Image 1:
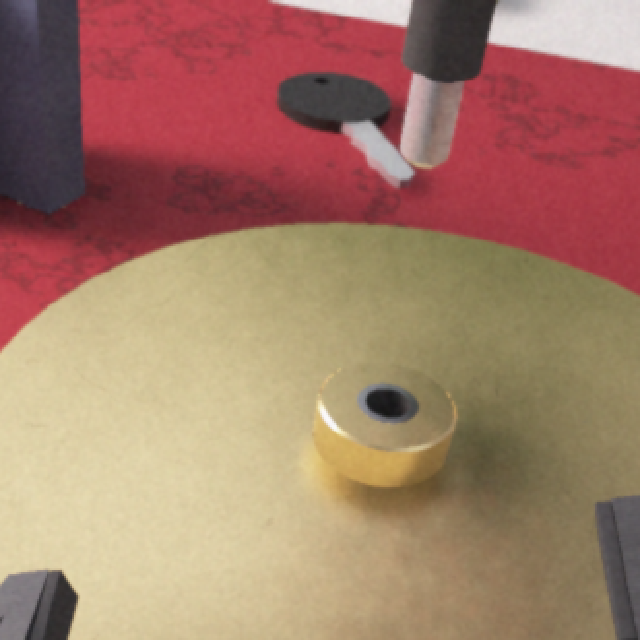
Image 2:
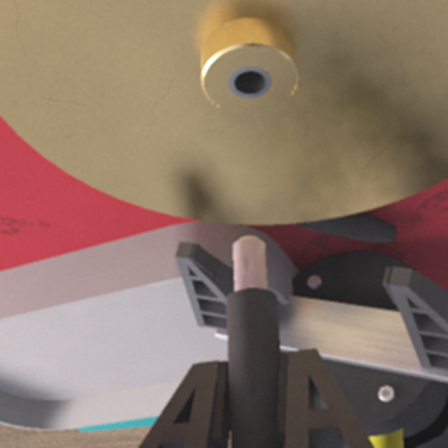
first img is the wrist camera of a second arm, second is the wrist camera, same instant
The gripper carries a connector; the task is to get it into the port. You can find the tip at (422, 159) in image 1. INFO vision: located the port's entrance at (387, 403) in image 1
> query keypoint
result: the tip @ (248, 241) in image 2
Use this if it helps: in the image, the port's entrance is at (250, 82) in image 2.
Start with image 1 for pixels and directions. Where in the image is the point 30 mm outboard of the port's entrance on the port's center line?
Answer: (427, 205)
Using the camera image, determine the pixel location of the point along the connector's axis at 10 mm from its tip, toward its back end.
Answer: (439, 73)
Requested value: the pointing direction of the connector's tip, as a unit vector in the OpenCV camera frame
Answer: [-0.10, 0.73, 0.68]
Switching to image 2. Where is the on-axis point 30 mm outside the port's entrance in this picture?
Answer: (256, 214)
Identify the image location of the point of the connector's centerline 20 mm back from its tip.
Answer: (254, 349)
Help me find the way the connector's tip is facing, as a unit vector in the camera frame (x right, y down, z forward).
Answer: [-0.04, -0.92, 0.39]
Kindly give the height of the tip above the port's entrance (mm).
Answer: 35.4
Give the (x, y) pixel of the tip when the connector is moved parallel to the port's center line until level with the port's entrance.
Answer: (242, 83)
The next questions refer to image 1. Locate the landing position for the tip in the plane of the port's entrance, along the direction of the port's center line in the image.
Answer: (376, 400)
